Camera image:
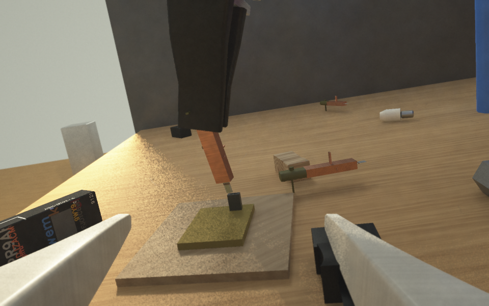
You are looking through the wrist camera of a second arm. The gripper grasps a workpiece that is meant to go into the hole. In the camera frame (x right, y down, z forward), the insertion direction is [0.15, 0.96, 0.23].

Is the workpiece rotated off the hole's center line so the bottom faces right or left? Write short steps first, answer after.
Bottom at (229, 192)
30 mm back along its center line: (212, 146)
If it were straight, that would be at (220, 143)
The difference has a component of 8.5 px left
At about 1.76 px/mm, that's 8.5 / 1.76 = 4.8 mm
Its rear end leans asin(4.8 / 30) = 9° that way, so its bottom points right
Answer: right

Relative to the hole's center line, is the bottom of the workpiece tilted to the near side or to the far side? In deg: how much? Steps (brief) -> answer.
If it were straight, the workpiece would be seen about 71° from end-on
It's seen about 67° from end-on
Its rear end leans 71 - 67 = 4° to the near side, so its bottom points to the far side
Answer: far side, 4°

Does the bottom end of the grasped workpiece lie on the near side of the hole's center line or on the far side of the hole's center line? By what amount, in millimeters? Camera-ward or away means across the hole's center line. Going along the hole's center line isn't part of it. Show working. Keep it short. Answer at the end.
Bottom at (229, 192), hole at (233, 193)
Gap along the axis ≈ 2.8 mm
Pushed straight in, it lands at (230, 196)
Its miss has a component of 2.5 px to the near side
Scale that way ≈ 0.56 px/mm
Offset = 2.5 / 0.56 = 4.5 mm
Answer: near side, 4.5 mm
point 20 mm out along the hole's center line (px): (228, 162)
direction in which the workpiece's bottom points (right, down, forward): [0.30, 0.90, 0.31]
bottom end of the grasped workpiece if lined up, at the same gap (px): (232, 189)
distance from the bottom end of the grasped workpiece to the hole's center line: 5.1 mm
